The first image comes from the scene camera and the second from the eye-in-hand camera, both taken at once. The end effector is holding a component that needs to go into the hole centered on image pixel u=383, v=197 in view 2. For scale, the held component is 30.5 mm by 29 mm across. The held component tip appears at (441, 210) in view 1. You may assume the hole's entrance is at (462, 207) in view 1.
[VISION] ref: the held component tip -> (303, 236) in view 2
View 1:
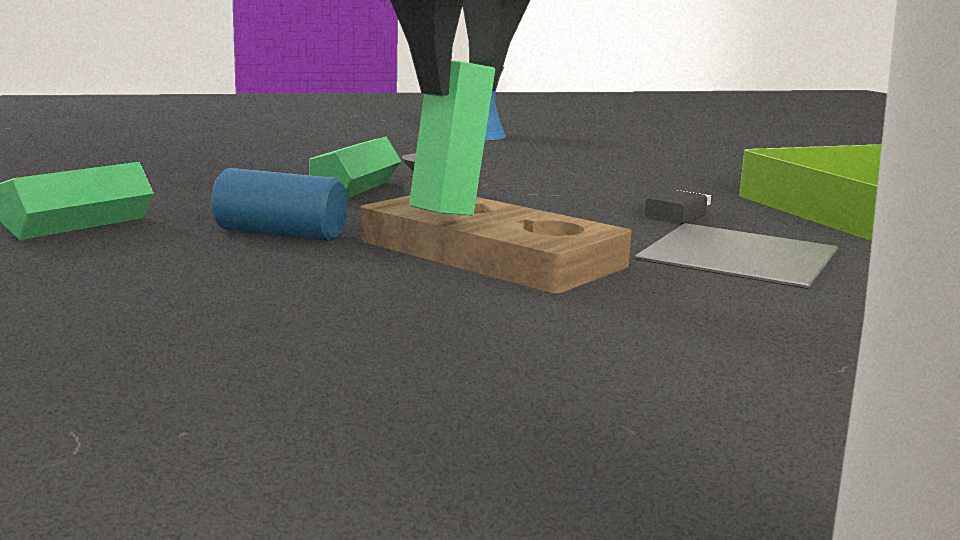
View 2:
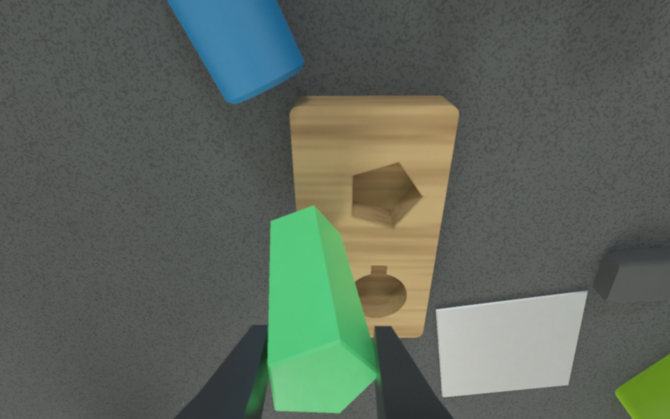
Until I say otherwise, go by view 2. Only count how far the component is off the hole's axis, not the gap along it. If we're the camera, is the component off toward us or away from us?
away from us
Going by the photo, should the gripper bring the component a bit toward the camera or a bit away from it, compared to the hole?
A bit toward the camera, 15.2 mm.
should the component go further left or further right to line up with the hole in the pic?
further right
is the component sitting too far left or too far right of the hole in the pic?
too far left
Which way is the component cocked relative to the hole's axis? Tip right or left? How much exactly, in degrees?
Left, 9°
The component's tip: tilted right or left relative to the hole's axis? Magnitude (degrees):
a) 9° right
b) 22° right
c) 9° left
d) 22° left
c
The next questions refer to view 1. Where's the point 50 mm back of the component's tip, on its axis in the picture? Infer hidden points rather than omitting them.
(457, 103)
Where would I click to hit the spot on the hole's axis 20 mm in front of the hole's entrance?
(464, 169)
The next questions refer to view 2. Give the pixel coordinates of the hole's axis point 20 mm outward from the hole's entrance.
(389, 222)
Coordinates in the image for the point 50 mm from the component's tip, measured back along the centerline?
(314, 327)
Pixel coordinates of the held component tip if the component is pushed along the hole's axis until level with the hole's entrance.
(305, 228)
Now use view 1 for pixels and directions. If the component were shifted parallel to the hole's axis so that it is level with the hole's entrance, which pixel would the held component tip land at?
(441, 224)
